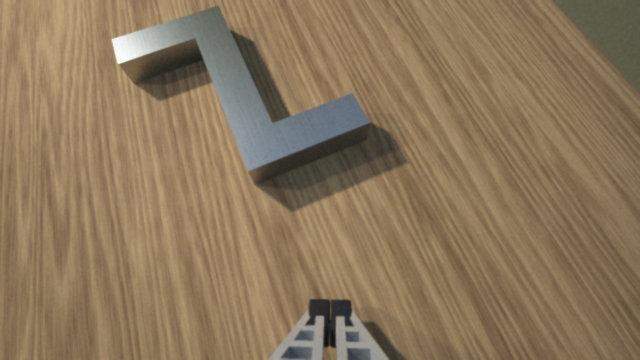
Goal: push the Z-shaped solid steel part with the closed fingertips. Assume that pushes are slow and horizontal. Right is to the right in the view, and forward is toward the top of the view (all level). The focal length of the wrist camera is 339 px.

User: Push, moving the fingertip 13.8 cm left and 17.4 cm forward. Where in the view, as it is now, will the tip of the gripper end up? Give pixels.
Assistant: [120, 31]

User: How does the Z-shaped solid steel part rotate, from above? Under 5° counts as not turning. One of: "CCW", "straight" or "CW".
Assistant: CW
